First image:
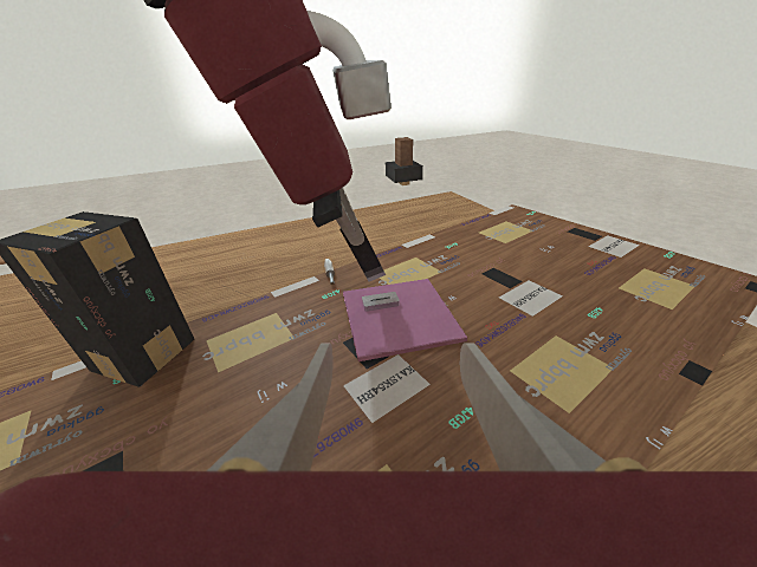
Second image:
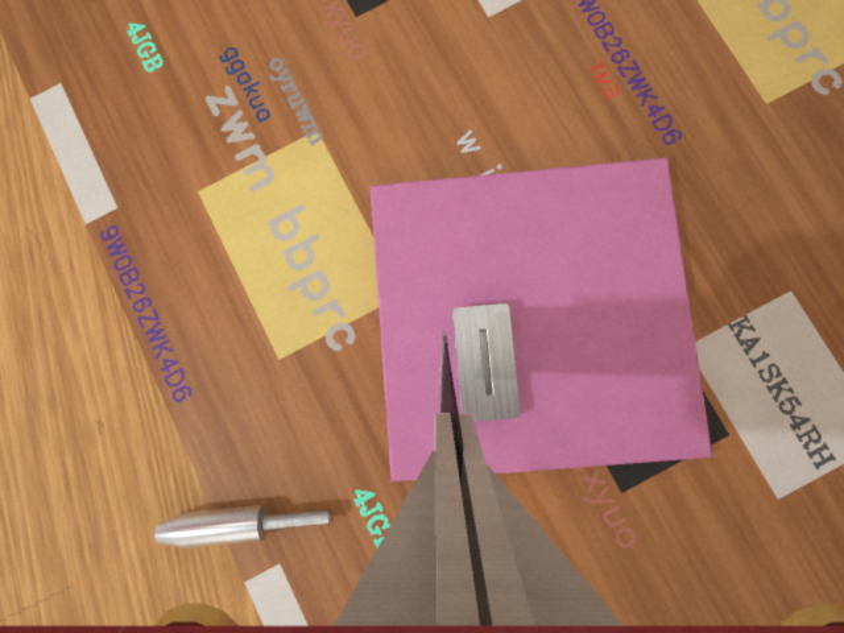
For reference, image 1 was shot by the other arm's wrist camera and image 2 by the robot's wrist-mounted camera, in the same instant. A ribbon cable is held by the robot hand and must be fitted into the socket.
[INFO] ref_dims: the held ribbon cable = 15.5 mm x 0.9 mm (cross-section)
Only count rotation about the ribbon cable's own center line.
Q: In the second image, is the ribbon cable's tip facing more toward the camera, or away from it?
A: away
